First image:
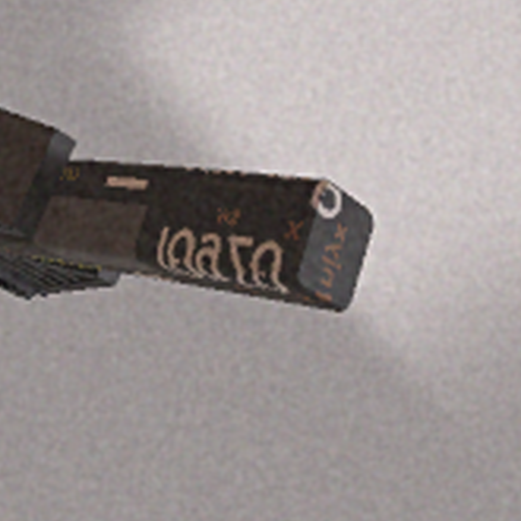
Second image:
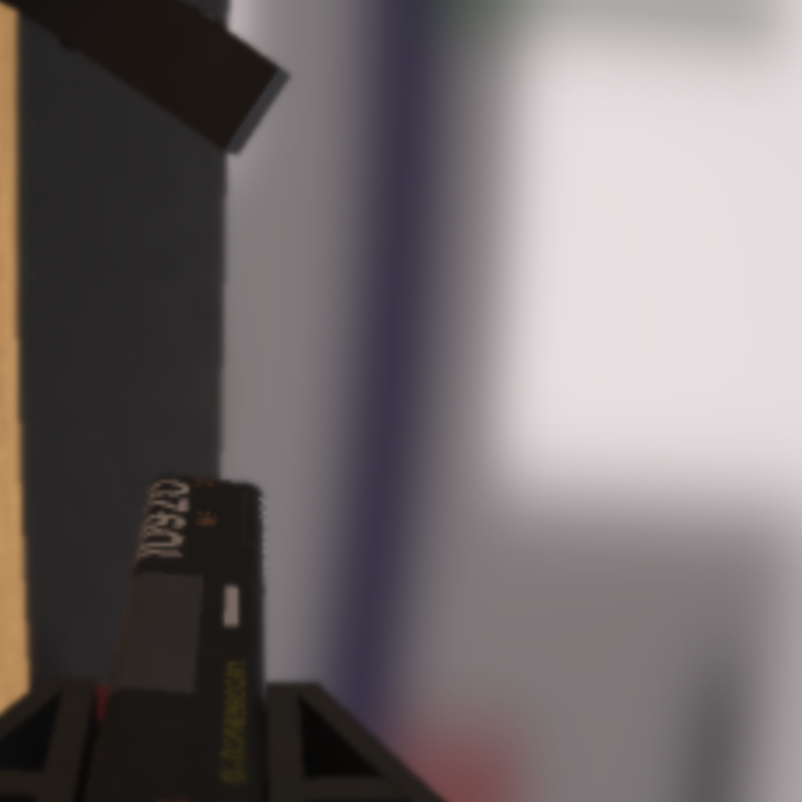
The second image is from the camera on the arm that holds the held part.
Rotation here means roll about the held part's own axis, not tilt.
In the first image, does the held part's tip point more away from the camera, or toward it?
Toward

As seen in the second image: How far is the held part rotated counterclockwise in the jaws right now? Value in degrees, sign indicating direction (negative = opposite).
-4.8
